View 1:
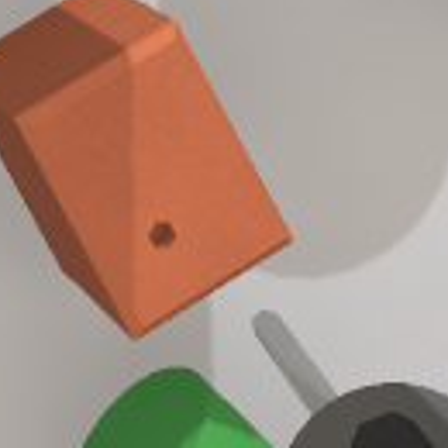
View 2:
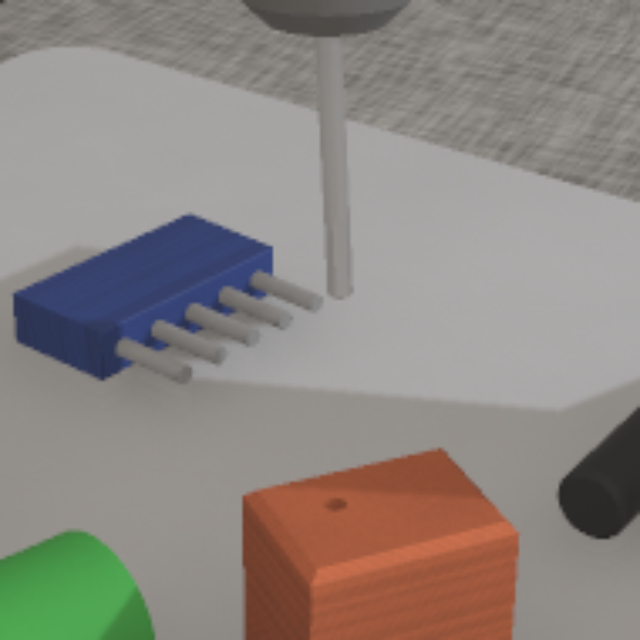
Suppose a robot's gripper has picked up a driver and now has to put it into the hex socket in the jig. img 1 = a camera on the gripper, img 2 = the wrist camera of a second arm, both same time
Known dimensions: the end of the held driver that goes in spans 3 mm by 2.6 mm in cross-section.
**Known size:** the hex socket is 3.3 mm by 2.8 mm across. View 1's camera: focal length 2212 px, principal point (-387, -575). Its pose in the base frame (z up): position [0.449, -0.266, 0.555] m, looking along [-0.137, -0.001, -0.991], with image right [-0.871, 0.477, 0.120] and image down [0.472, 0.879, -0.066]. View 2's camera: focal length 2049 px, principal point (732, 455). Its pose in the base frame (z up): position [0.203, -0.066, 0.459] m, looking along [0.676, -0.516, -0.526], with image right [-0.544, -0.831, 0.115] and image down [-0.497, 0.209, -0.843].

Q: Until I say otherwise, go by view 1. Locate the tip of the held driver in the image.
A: (265, 323)
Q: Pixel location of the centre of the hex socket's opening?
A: (162, 235)
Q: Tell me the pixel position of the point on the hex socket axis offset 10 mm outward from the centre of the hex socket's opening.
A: (196, 263)
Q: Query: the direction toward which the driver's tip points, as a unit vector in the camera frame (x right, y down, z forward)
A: [0.00, 0.00, 1.00]
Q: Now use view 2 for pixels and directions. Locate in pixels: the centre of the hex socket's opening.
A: (335, 504)
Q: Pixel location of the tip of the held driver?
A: (340, 295)
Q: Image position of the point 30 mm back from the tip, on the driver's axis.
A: (329, 48)
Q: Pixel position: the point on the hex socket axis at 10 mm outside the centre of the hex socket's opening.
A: (336, 437)
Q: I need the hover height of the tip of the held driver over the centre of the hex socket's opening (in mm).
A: 29.7 mm
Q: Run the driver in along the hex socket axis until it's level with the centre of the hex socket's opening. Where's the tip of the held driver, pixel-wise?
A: (337, 501)
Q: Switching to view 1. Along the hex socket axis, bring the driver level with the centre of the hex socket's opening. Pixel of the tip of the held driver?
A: (156, 234)
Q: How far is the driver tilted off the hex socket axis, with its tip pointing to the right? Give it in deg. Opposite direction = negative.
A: +7
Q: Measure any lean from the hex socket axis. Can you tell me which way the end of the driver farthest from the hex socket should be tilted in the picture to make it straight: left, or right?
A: Right
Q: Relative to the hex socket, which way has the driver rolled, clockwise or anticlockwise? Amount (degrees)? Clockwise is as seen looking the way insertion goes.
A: Hard to tell from this view: somewhere between 41° clockwise and 10° clockwise. I'd look again from closer, or from another side.
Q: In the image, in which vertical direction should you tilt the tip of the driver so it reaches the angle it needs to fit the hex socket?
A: Down
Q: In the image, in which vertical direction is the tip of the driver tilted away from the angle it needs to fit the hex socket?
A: Up
